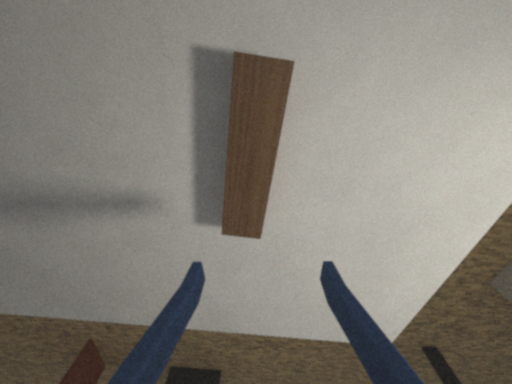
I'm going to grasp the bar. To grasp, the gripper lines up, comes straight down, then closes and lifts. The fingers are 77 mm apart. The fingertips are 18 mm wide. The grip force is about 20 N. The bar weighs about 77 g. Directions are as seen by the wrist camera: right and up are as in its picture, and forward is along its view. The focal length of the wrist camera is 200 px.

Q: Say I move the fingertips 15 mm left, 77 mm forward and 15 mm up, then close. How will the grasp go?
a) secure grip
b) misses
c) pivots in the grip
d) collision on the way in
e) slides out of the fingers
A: a
